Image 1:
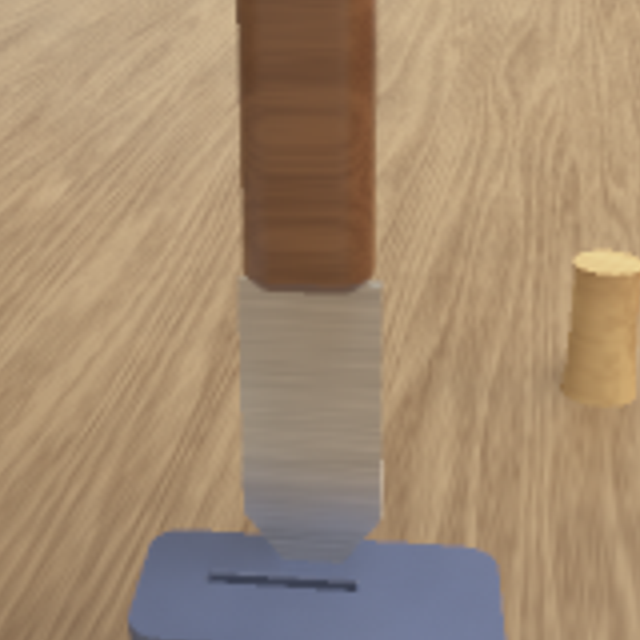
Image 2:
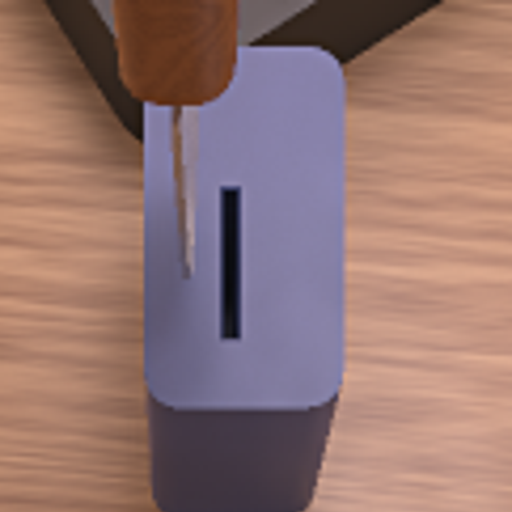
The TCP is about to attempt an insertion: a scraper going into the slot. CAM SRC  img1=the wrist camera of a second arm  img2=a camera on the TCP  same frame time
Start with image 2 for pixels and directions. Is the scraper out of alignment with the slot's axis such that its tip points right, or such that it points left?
right
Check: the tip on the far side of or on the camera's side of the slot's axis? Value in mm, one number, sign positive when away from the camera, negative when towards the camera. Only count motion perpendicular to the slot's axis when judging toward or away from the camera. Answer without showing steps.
4.0
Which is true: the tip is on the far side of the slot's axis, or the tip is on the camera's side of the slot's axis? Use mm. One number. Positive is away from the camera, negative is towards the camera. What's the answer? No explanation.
4.0
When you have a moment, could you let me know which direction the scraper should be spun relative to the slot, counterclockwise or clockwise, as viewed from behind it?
Counterclockwise
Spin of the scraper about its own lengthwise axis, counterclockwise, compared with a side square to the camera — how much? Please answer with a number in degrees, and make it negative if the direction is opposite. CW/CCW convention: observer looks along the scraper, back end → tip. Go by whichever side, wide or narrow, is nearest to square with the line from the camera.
-7
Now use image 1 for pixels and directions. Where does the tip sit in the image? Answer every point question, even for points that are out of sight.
(312, 560)
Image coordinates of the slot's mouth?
(282, 580)
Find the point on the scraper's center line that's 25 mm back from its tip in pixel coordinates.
(310, 413)
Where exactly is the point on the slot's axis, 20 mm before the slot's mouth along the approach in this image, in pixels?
(282, 464)
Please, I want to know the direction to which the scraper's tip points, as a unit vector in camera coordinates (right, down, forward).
[0.05, 0.95, 0.32]
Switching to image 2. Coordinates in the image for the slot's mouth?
(230, 263)
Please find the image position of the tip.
(192, 235)
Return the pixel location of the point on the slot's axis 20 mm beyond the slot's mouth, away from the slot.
(235, 188)
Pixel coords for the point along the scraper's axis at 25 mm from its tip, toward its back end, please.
(186, 138)
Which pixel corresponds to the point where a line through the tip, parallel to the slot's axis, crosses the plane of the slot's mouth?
(192, 235)
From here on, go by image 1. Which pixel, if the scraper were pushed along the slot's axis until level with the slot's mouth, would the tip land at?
(312, 561)
